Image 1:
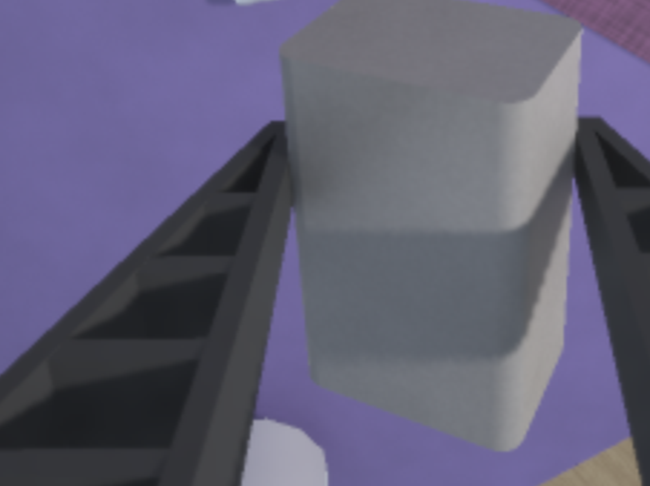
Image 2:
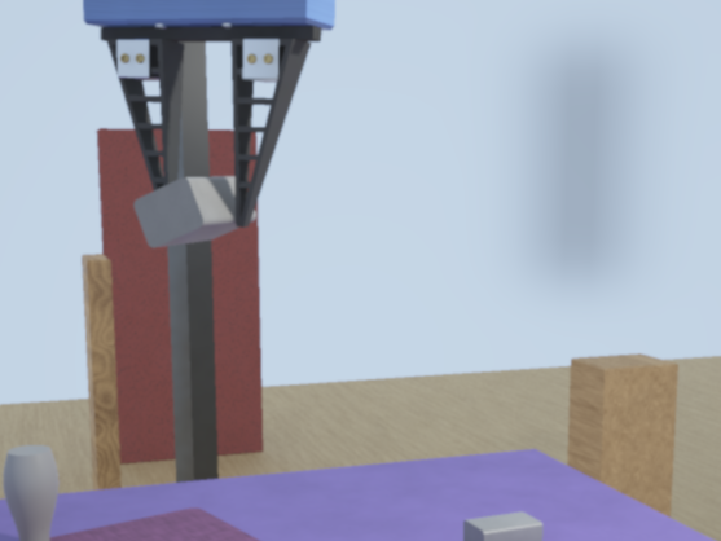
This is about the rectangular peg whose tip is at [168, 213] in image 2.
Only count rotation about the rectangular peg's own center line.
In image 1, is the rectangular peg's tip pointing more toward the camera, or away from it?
Away

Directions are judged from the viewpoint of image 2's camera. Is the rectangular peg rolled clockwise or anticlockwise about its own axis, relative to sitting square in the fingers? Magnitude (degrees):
Anticlockwise, 24°

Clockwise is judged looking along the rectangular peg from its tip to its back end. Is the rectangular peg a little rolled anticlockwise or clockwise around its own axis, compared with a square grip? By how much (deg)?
Anticlockwise, 24°
